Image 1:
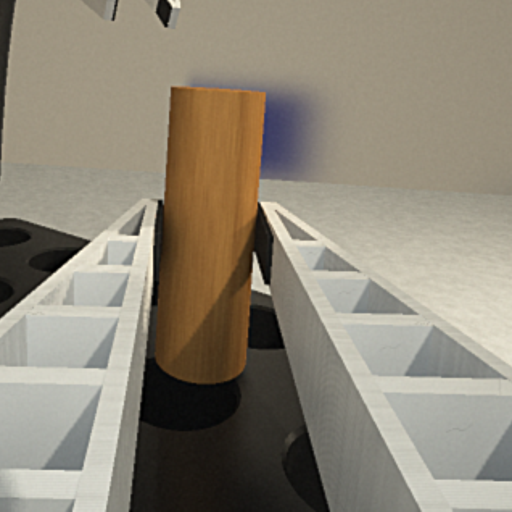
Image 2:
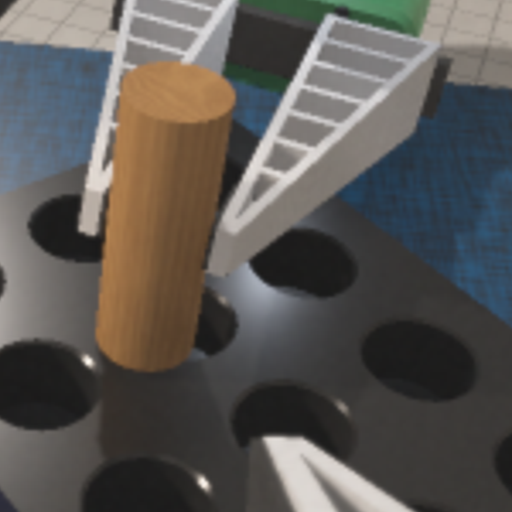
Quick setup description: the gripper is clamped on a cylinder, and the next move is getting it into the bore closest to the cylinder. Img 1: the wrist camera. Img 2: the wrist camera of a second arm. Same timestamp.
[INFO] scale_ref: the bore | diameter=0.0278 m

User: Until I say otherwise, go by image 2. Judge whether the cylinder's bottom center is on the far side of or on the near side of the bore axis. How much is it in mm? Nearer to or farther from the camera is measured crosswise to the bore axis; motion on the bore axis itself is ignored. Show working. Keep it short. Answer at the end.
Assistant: Image 2: bottom at [144, 336], bore at [179, 318]
Image 1: bottom at [200, 355], bore at [179, 388]
Let g be the gap along the axis, d the offset away from image 2's camera, and s the offset to the right in image 2
s ≈ -7.8 mm
In image 2 it looks -5.7 mm out along the axis: 0.73 g + 0.68 d + 0.01 s = -5.7
In image 1 it looks 7.9 mm out along the axis: 0.85 g - 0.51 d - 0.14 s = 7.9
Solving: g = 1.9 mm, d = -10.3 mm
Answer: near side, 10.3 mm
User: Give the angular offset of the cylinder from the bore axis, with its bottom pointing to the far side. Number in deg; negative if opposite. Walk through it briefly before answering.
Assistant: If it were straight, the cylinder would be seen about 46° from end-on
It's seen about 47° from end-on
Its top leans 47 - 46 = 1° to the far side, so its bottom points to the near side
Answer: -1
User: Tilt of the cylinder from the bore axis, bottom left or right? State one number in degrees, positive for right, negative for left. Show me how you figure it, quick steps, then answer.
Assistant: Bottom at [144, 336]
50 mm back along its center line: [167, 169]
If it were straight, that would be at [165, 172]
The difference has a component of 1.3 px right
At about 4.57 px/mm, that's 1.3 / 4.57 = 0.3 mm
Its top leans asin(0.3 / 50) = 0° that way
Answer: 0
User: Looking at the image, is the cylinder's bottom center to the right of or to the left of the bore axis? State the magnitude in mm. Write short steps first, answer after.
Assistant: Bottom at [144, 336], bore at [179, 318]
Gap along the axis ≈ 1.9 mm
Pushed straight in, it lands at [144, 342]
Its miss has a component of 31.5 px left
Scale that way ≈ 4.05 px/mm
Offset = 31.5 / 4.05 = 7.8 mm
Answer: left, 7.8 mm
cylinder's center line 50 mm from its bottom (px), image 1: [212, 168]
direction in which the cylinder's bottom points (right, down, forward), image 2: [-0.06, 0.79, 0.61]
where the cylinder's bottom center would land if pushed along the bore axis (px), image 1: [199, 362]
